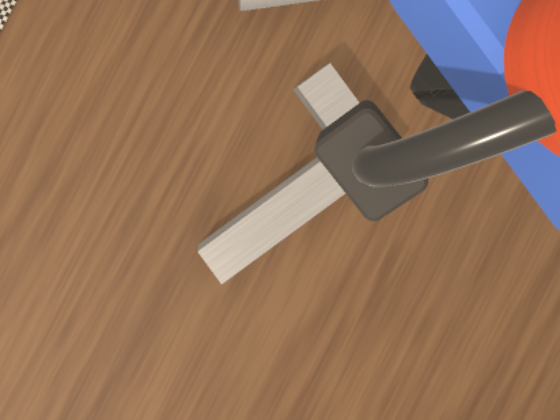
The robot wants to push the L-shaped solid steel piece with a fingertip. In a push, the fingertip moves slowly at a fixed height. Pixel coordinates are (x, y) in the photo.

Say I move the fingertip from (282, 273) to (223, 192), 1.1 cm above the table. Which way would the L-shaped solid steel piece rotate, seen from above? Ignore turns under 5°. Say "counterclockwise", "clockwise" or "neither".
clockwise
